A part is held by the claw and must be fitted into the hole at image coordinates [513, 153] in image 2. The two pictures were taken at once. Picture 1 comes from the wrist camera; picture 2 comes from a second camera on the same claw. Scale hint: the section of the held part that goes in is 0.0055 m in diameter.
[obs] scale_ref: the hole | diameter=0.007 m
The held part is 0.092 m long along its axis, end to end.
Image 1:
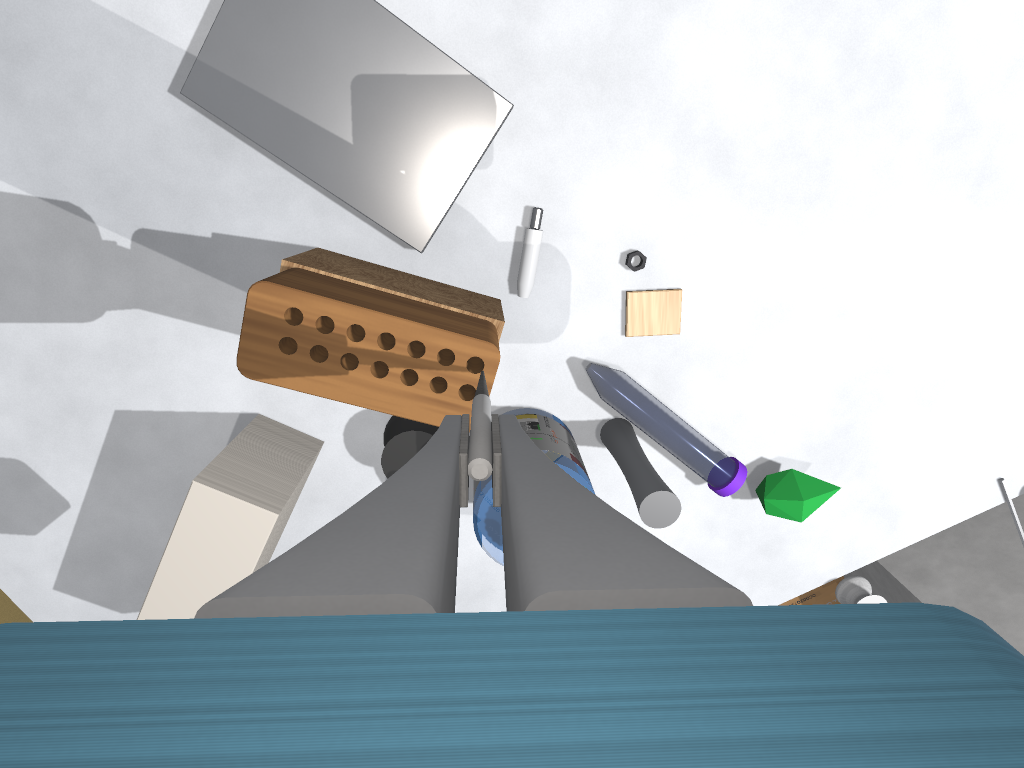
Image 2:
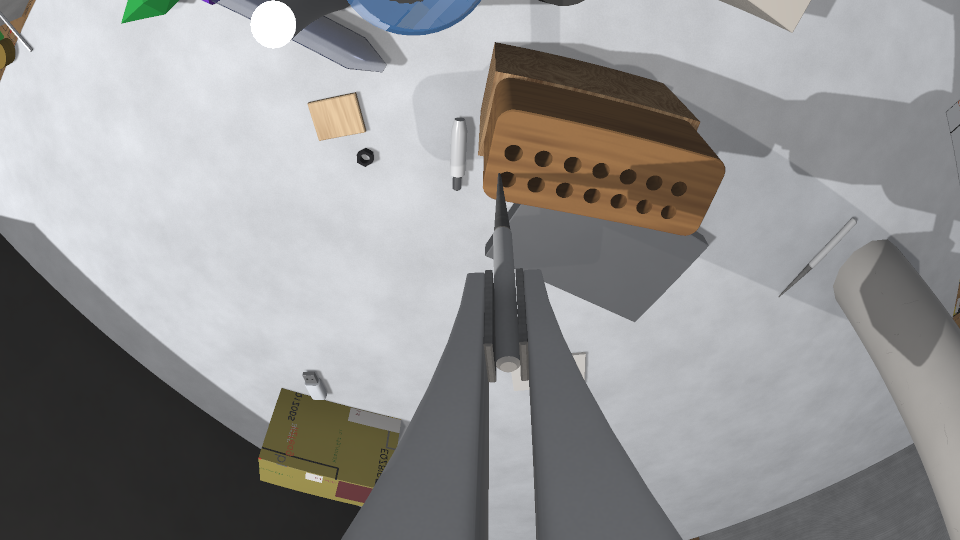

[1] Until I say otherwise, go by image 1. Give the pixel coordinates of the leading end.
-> (482,371)
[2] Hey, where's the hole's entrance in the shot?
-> (467,392)
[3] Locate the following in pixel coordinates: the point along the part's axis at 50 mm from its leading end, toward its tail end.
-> (481,413)
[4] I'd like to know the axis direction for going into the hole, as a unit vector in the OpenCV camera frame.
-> [-0.05, -0.31, 0.95]
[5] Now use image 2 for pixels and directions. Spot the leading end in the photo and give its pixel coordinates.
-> (499,174)
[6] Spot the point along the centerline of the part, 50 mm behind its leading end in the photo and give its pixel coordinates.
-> (503,256)
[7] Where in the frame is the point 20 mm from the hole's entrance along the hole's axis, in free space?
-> (515,178)
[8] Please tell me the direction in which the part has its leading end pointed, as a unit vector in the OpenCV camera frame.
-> [0.01, -0.65, 0.76]
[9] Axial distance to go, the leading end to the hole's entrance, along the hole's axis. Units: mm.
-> 0.2 mm
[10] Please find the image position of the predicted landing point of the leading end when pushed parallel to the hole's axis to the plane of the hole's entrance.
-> (499,174)
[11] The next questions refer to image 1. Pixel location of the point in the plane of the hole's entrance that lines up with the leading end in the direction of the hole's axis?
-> (482,371)
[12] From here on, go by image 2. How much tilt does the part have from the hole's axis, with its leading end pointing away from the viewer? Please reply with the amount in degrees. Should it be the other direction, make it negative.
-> -2
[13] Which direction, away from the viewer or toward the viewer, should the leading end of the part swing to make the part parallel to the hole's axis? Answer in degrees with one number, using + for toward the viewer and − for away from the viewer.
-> -2
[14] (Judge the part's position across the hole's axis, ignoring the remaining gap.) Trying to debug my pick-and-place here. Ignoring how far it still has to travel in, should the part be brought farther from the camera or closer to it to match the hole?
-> Closer
